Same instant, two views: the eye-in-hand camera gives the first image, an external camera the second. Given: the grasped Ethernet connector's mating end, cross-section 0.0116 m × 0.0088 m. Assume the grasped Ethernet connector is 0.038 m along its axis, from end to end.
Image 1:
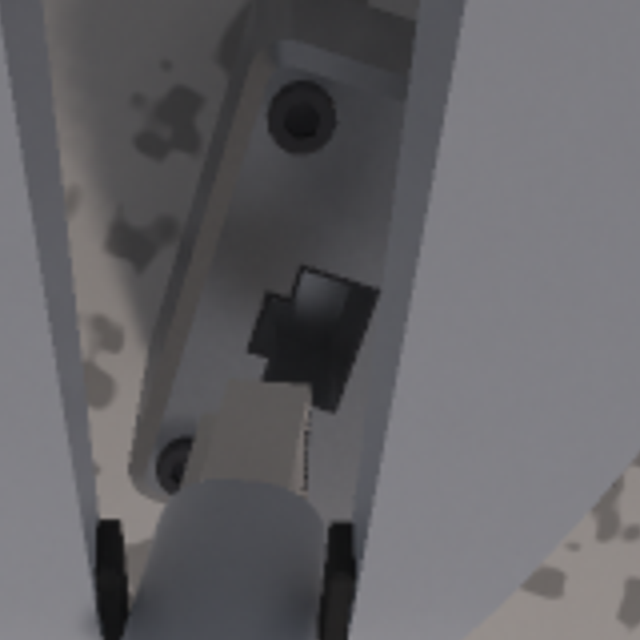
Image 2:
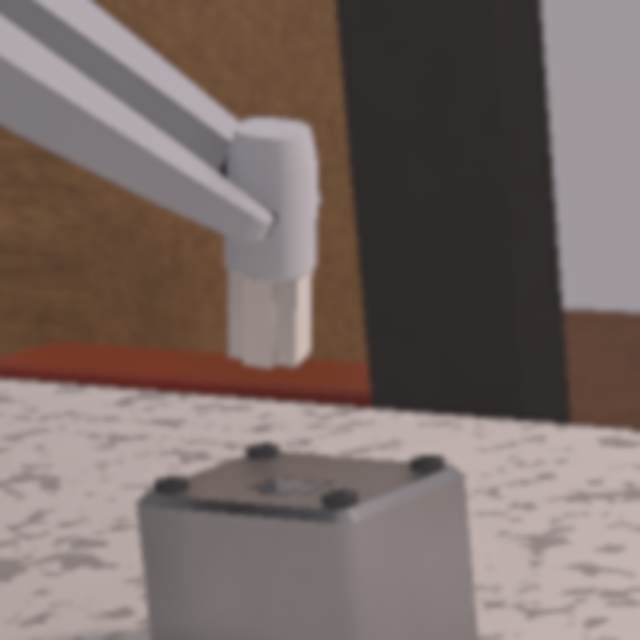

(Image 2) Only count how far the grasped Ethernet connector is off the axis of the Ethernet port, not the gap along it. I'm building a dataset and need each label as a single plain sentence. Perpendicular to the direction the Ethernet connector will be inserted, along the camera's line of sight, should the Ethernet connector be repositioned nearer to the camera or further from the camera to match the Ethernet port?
It should be repositioned further from the camera.
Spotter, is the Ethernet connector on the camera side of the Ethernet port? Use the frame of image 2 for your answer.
Yes
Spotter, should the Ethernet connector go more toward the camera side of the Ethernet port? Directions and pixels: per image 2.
No
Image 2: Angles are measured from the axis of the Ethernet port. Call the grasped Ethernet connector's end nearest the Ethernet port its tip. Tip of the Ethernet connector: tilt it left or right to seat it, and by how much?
Right by 6.1°
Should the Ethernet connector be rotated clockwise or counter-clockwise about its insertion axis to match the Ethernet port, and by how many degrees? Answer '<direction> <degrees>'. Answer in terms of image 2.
clockwise 16.8
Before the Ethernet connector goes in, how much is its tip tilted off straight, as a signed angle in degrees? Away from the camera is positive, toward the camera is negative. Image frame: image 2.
+10.3°
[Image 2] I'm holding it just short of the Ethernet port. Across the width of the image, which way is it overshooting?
To the left.
